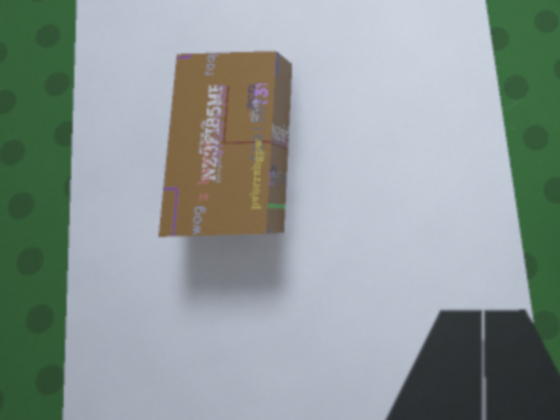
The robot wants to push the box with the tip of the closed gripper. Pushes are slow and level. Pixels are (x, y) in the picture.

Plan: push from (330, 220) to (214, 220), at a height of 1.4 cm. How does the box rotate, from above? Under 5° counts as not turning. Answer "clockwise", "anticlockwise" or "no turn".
clockwise
